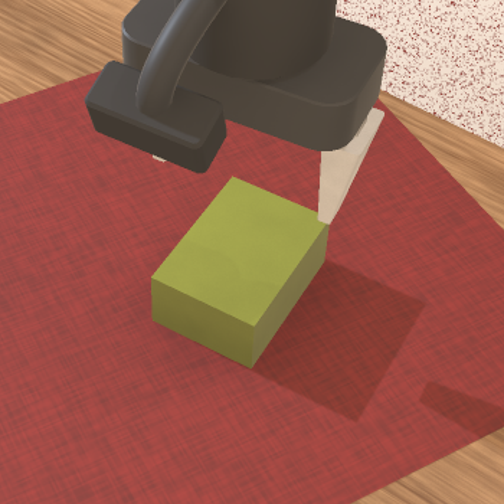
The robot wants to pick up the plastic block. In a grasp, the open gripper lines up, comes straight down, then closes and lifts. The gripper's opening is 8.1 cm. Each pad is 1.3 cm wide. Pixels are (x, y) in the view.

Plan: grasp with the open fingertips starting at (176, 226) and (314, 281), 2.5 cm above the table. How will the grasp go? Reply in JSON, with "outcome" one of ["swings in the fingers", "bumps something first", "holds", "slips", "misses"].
{"outcome": "holds"}
